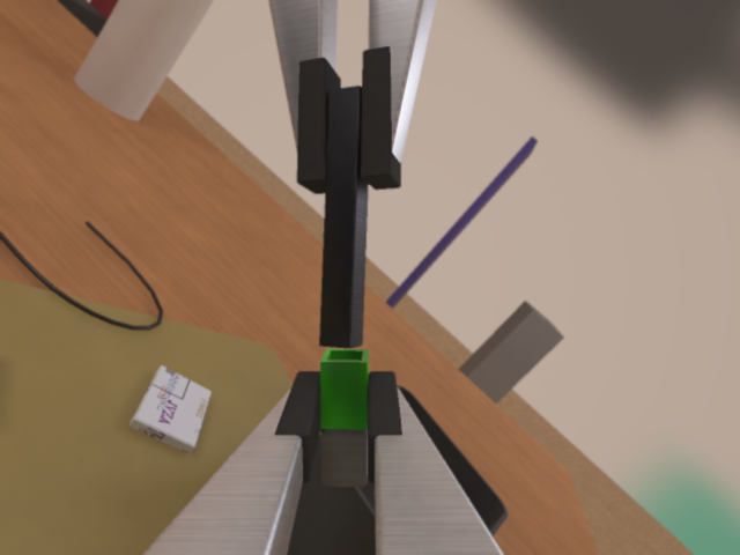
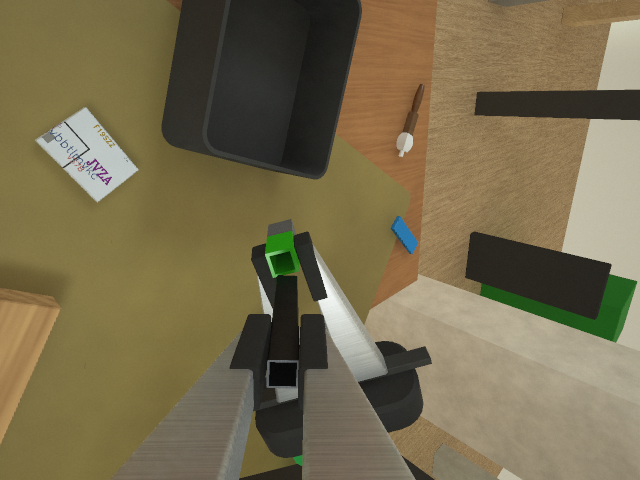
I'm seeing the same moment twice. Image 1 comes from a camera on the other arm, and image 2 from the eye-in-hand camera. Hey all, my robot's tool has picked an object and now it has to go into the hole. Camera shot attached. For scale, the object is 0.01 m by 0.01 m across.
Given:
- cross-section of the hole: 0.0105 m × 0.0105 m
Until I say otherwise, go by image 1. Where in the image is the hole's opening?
(345, 355)
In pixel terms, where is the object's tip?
(341, 345)
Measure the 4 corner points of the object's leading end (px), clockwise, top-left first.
(318, 346), (332, 342), (363, 345), (350, 348)
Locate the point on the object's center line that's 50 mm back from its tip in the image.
(347, 175)
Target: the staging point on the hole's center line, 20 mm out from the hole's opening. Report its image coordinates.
(345, 292)
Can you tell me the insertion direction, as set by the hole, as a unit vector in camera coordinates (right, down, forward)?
[0.00, 0.99, 0.12]
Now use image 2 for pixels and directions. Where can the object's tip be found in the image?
(286, 284)
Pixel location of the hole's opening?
(282, 262)
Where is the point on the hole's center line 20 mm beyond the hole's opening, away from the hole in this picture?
(281, 283)
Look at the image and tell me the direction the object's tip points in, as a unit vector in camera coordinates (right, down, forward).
[-0.07, -0.26, 0.96]
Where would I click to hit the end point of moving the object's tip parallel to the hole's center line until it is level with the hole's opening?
(286, 279)
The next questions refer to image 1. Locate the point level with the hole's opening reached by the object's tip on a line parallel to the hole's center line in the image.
(341, 364)
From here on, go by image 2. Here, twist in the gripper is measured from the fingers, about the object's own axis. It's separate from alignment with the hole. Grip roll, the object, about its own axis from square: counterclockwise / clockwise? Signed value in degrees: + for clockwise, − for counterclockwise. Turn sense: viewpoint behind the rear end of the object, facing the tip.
+3
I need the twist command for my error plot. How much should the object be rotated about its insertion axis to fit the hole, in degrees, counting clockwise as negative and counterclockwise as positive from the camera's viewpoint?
18°
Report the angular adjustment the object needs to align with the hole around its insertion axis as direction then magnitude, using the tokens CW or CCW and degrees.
CCW 18
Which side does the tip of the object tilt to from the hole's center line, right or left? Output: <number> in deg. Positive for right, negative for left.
+1
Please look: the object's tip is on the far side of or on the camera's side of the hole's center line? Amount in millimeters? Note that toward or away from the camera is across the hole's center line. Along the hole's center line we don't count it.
Far side, 9.3 mm
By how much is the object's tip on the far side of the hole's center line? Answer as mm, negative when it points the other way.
+9.3
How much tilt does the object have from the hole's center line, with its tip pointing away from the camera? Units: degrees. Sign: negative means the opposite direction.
+9
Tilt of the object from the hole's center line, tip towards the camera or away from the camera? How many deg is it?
Away, 9 degrees
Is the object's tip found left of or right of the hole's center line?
Right
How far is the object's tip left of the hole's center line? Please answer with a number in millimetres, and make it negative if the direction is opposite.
-2.3
